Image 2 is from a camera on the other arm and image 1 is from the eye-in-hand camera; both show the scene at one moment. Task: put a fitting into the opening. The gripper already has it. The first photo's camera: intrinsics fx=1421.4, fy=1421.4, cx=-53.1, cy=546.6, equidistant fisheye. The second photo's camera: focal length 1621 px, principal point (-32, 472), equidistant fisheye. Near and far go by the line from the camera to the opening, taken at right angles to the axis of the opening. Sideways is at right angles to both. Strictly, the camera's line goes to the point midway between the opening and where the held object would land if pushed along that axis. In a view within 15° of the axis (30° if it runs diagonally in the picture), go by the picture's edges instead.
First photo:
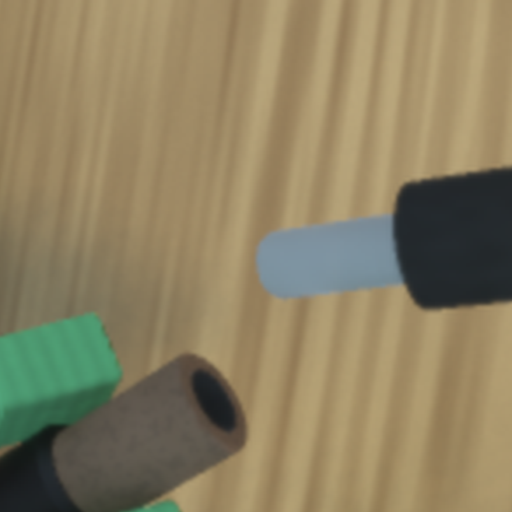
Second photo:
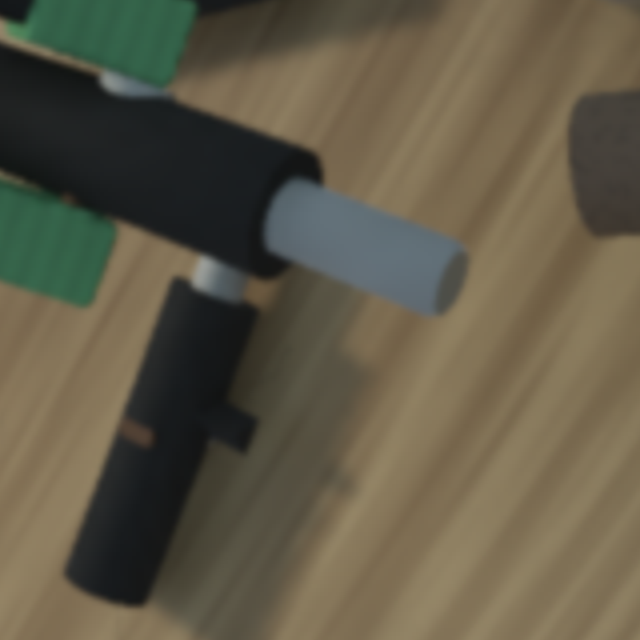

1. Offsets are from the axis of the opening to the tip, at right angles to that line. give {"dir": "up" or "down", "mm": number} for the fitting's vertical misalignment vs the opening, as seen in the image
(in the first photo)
{"dir": "up", "mm": 9.1}
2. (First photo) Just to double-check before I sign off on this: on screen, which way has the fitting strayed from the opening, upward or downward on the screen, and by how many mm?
Upward, 9.1 mm
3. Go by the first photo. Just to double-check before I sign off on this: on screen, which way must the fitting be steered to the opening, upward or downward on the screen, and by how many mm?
Downward, 9.1 mm
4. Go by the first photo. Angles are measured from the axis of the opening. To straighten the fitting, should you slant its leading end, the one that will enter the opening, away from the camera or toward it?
toward
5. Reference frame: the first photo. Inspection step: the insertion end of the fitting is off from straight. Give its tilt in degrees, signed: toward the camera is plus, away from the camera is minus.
-11°
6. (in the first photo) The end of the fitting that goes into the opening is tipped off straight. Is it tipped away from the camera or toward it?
away
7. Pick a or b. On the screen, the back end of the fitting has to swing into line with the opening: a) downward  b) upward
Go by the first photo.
b
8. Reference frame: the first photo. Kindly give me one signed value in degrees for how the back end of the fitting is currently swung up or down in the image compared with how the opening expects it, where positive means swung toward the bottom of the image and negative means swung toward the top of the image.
+22°
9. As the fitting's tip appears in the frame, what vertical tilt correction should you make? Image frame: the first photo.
Tip tilted down
